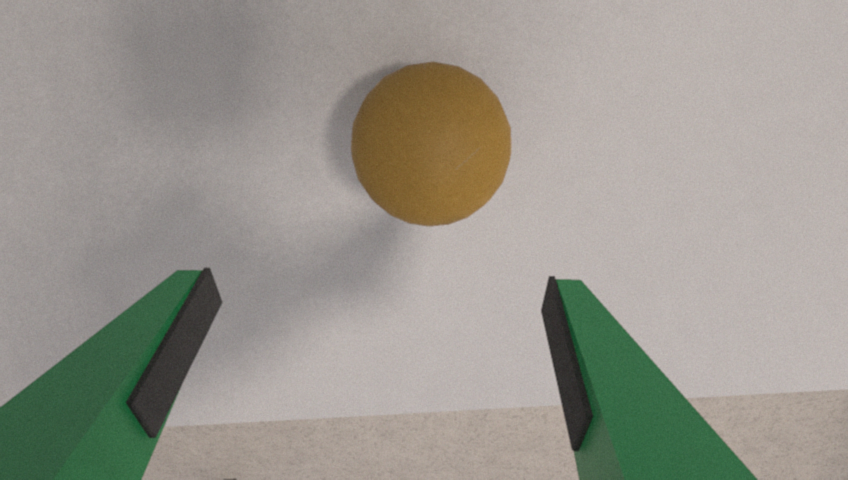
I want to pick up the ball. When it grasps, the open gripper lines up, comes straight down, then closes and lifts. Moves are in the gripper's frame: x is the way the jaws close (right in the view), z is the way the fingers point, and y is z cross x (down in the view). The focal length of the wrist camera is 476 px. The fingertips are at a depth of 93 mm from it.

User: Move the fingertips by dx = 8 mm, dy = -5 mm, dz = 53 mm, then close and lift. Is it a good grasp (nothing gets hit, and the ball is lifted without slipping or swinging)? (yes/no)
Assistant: yes

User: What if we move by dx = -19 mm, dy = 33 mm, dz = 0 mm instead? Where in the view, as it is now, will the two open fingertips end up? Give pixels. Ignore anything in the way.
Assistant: (175, 381) and (442, 389)

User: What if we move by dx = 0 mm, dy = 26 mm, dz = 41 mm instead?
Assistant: (290, 252) and (506, 258)

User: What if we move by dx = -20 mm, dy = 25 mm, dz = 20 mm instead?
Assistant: (194, 296) and (438, 302)

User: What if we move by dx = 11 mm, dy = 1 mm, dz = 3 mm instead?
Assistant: (278, 280) and (596, 288)

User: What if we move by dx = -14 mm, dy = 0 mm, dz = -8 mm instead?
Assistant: (122, 313) and (471, 322)

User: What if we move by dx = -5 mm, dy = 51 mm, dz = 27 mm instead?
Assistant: (277, 343) and (485, 348)

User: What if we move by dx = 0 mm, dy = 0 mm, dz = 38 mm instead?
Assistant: (271, 181) and (519, 187)

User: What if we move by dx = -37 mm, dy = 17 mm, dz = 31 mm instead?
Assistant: (142, 247) and (377, 252)
